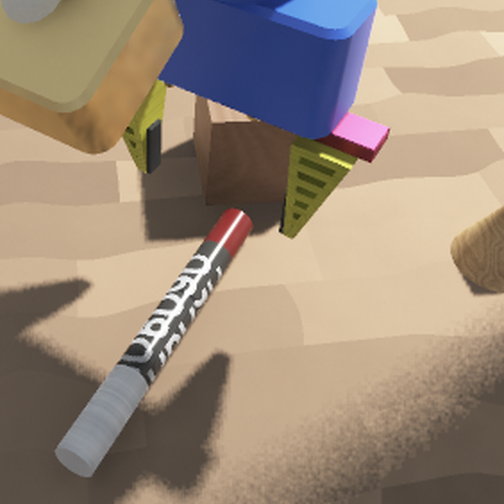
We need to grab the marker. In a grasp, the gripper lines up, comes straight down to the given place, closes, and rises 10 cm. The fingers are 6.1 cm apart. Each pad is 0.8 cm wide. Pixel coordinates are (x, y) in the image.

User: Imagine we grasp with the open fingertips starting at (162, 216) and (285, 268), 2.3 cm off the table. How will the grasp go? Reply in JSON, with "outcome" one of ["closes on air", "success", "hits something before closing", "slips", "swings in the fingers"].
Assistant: {"outcome": "closes on air"}
